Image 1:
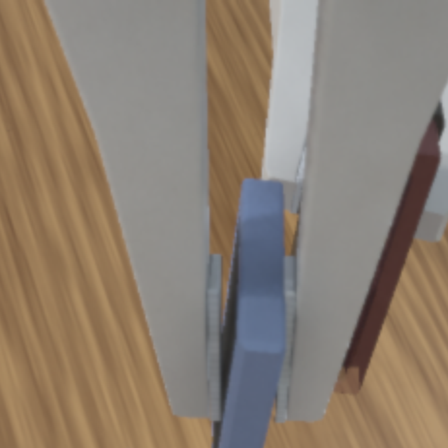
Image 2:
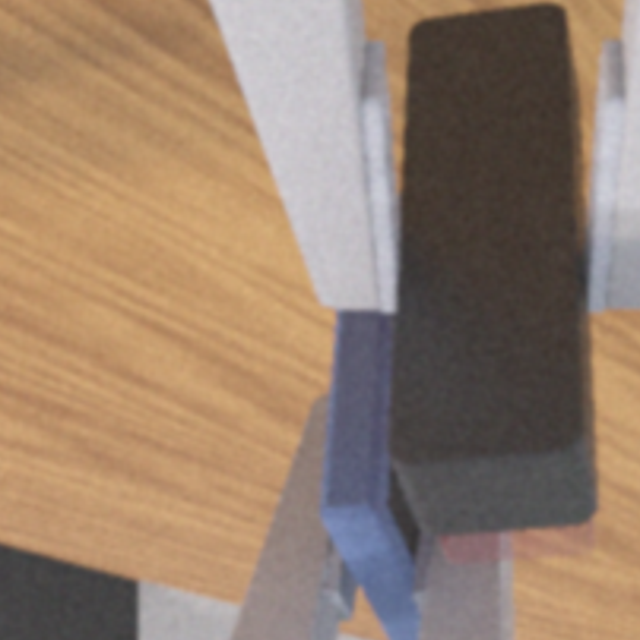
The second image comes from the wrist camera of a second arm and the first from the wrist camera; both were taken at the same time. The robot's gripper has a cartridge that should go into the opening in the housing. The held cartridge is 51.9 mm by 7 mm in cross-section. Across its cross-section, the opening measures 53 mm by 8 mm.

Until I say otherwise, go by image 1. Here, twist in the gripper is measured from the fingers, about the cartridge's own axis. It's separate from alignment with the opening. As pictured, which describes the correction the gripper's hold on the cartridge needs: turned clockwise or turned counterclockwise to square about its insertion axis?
It needs to be turned counterclockwise.
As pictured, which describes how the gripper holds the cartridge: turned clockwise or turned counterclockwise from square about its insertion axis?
It's held turned clockwise from square.
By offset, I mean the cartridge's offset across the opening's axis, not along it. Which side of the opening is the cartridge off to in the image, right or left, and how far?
Left, 20.4 mm
